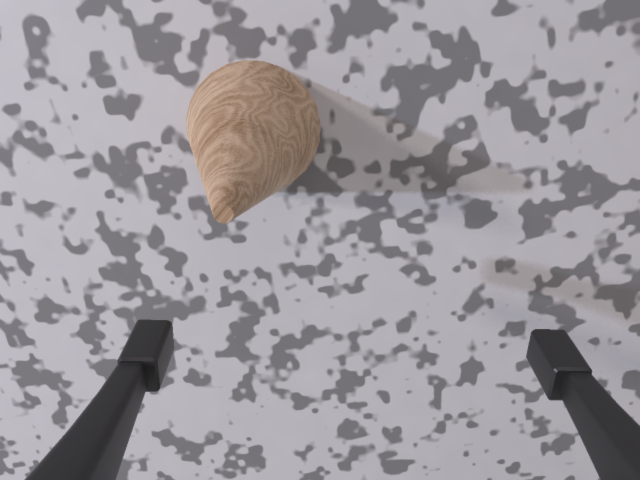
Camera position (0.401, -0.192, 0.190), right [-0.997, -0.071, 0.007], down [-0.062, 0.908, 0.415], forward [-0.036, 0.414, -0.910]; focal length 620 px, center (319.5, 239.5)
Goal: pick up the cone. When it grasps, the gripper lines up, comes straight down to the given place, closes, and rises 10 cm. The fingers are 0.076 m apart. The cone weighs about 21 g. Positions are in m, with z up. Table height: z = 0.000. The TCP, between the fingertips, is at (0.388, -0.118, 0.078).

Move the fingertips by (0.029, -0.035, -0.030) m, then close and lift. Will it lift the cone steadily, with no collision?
No.
